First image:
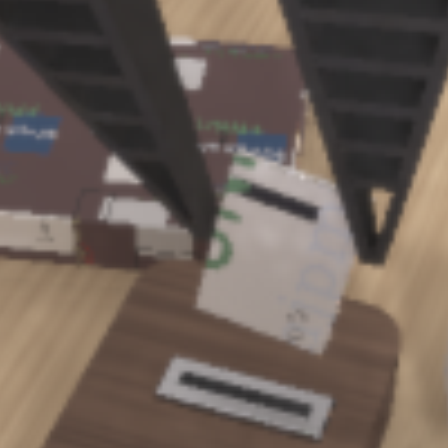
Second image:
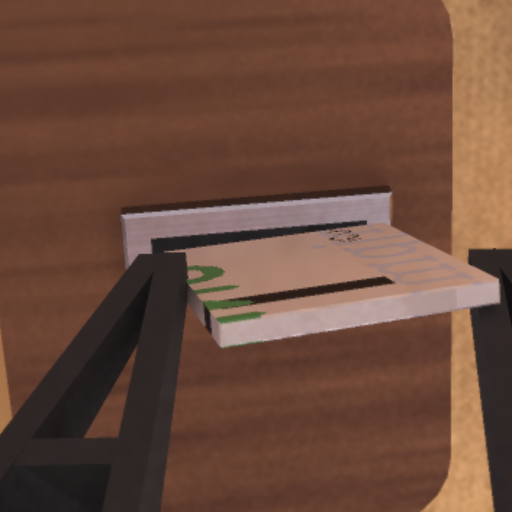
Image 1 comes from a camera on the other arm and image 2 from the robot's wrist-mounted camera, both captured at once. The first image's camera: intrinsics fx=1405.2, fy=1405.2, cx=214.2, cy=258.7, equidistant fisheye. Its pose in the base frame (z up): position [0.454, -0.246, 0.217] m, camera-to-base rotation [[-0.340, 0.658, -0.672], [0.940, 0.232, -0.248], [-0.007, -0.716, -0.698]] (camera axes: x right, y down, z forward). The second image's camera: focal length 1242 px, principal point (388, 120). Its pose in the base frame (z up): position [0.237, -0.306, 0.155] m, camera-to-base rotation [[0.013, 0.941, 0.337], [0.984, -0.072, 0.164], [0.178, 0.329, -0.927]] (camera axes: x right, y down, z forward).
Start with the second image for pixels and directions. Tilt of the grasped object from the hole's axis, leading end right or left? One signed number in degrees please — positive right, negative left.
-10

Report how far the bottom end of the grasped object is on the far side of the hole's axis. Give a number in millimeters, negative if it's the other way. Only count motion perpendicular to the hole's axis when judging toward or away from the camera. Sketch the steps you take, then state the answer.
The second image: leading end at (276, 246), hole at (261, 241)
The first image: leading end at (259, 328), hole at (245, 394)
Let g be the gap along the axis, d the offset away from the second image's camera, and s the offset to the right in the second image
s ≈ 1.6 mm
In the second image it looks 0.8 mm out along the axis: 0.43 g + 0.9 d - 0.01 s = 0.8
In the first image it looks 11.6 mm out along the axis: 0.65 g - 0.75 d - 0.14 s = 11.6
Solving: g = 12.4 mm, d = -5.0 mm
So: -5.0

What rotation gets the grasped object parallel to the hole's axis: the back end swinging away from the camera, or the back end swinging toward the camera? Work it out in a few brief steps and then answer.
Leading end at (276, 246)
30 mm back along its center line: (358, 307)
If it were straight, that would be at (310, 398)
The difference has a component of 69.6 px toward the camera
At about 10.45 px/mm, that's 69.6 / 10.45 = 6.7 mm
Its back end leans asin(6.7 / 30) = 13° that way, so its leading end points away from the camera
So: away

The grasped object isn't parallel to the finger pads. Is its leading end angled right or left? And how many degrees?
left, 16°

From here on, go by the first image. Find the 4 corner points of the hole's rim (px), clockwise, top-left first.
(183, 370), (314, 405), (308, 418), (176, 383)

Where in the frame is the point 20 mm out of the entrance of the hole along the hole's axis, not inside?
(246, 318)

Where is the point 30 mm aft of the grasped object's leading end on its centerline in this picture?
(301, 185)

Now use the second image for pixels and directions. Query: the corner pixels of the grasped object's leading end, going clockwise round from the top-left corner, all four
(162, 251), (383, 222), (384, 241), (164, 271)

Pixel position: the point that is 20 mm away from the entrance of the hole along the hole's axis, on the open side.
(277, 324)

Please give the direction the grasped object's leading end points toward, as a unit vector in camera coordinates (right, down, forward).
[-0.31, -0.07, 0.95]

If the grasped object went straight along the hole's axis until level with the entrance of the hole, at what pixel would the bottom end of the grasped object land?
(266, 200)

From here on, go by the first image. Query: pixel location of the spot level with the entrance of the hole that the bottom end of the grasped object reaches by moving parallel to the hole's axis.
(258, 375)

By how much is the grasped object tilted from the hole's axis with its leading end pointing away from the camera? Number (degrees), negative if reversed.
-11

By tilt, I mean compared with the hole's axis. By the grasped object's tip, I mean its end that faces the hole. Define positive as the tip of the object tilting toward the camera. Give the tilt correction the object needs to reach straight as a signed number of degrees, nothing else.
-11

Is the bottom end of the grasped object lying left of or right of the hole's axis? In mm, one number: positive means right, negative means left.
2.4

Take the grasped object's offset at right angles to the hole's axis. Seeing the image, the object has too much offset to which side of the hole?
The right
